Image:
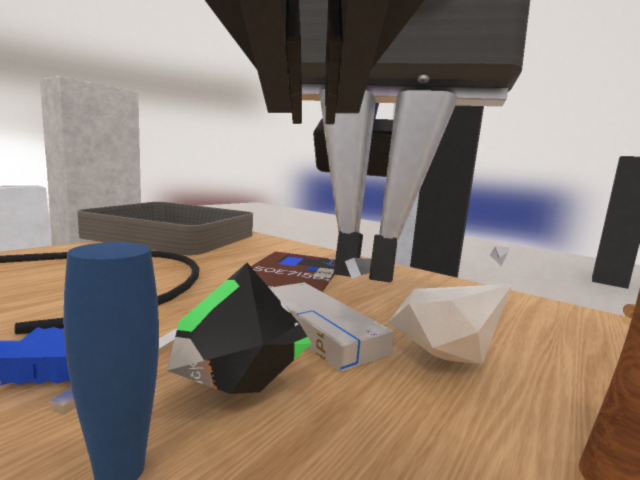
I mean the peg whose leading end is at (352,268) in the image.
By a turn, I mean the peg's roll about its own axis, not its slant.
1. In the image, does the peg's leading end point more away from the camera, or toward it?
toward

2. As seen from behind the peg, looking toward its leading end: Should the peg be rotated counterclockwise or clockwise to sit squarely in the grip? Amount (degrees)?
counterclockwise, 29.1 degrees

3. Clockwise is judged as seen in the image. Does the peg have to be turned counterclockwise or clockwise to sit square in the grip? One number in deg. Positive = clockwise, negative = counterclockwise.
29.1
